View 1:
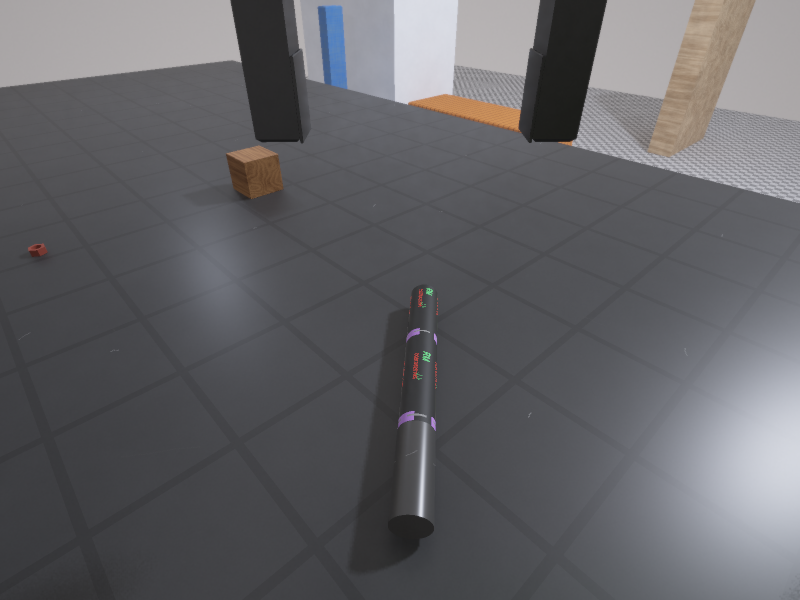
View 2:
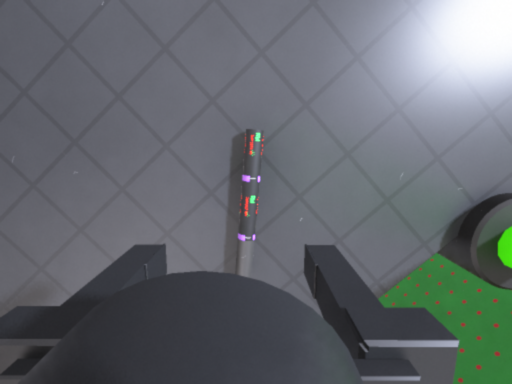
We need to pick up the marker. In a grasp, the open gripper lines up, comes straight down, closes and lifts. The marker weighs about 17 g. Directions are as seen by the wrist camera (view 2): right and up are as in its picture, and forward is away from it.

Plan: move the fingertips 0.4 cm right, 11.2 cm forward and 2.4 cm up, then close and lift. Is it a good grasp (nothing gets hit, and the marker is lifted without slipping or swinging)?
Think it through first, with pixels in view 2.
Open fingertips: [211, 201] and [287, 202]
Their height above the table: 0.7 cm
Way in: clear.
The fingers overlap it by 0.9 cm from their tips.
Width at the pads: 1.6 cm
Once gripped, the pads press on it head-on.
Weight: about 17 g
Center of mass: [248, 207], 0.5 cm horizontally from the middle of where it's gripped
The pads can hold that.
Answer: Yes

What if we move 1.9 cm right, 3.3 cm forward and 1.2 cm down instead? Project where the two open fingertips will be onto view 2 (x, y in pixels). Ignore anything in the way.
[213, 263] and [324, 264]

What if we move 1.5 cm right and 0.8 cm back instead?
[193, 262] and [339, 262]

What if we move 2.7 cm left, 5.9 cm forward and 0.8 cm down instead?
[156, 248] and [252, 249]

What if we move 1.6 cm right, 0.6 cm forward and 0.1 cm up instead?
[199, 253] and [331, 253]

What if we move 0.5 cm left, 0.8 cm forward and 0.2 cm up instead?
[161, 251] and [292, 252]

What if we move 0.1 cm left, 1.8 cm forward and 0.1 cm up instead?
[174, 248] and [296, 249]

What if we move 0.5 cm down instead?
[166, 268] and [304, 268]

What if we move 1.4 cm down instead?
[166, 285] and [304, 285]
